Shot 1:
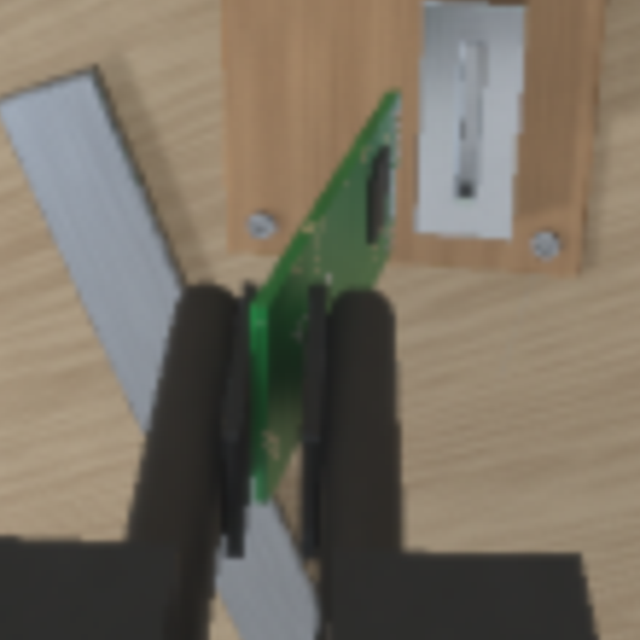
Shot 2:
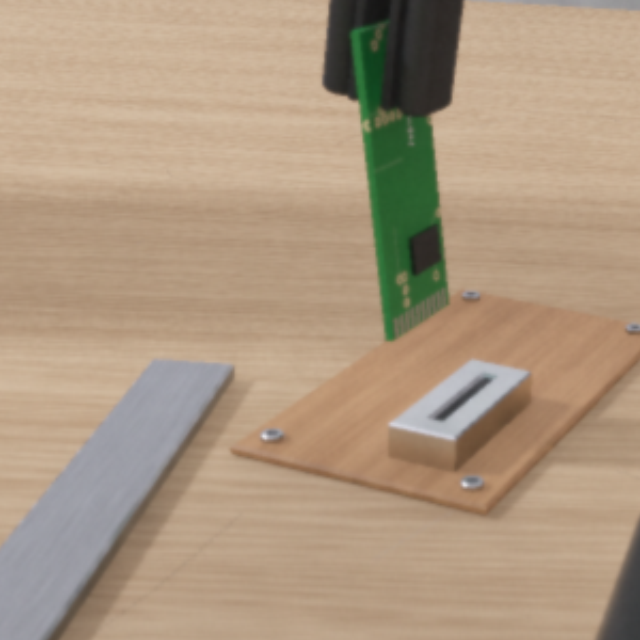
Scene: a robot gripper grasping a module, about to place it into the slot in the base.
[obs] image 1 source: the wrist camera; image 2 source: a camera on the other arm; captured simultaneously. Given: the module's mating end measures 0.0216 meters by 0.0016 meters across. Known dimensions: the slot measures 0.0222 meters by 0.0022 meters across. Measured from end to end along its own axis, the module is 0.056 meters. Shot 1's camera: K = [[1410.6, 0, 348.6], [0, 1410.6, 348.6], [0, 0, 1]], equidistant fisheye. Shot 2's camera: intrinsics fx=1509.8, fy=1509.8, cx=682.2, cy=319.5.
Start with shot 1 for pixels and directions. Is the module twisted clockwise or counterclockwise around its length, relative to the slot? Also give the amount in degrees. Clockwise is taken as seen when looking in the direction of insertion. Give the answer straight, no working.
clockwise, 1°
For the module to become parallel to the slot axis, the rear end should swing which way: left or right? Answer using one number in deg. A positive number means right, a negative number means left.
7
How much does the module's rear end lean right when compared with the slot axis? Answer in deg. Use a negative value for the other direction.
-7
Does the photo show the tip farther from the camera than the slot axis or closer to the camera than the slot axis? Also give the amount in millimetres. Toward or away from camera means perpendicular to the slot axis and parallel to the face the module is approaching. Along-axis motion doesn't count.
farther, 2 mm
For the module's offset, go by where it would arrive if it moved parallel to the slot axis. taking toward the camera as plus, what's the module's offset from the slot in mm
-2 mm
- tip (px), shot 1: (390, 170)
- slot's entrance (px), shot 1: (468, 125)
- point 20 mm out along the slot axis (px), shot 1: (461, 186)
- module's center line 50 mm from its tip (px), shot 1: (278, 375)
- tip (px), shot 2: (418, 322)
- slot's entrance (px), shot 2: (463, 395)
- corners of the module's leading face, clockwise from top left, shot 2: (385, 341), (442, 304), (449, 304), (393, 342)
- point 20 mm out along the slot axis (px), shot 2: (465, 298)
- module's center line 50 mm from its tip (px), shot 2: (391, 56)
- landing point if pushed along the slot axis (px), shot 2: (417, 388)
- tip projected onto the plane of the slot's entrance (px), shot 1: (400, 129)
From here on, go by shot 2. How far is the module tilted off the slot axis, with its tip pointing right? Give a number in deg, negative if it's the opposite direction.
6
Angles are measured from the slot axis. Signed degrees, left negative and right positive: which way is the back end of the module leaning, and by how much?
-6°
